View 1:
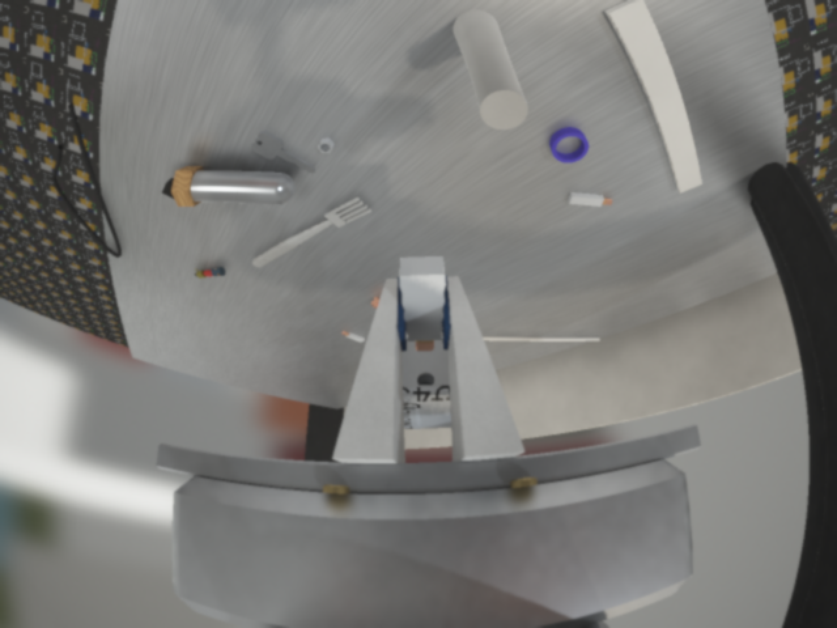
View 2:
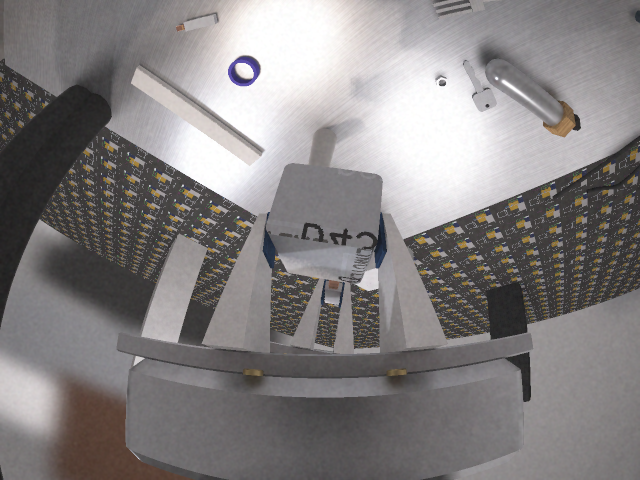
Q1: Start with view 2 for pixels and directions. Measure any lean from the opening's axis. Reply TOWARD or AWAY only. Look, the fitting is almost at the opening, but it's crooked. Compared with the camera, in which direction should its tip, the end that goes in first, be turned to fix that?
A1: TOWARD
